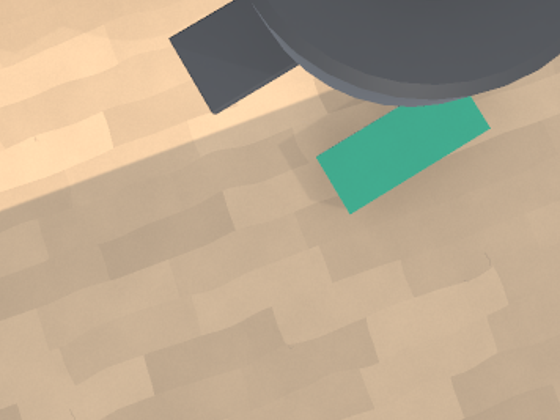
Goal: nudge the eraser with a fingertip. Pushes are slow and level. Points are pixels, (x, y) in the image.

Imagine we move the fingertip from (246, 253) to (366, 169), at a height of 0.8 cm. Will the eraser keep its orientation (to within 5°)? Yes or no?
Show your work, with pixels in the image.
In the image, it goes mostly right.
The center of mass is at (401, 142).
The push's line passes through the center of mass.
Pushing right, through the center of mass, slides it with almost no turn.
Answer: Yes
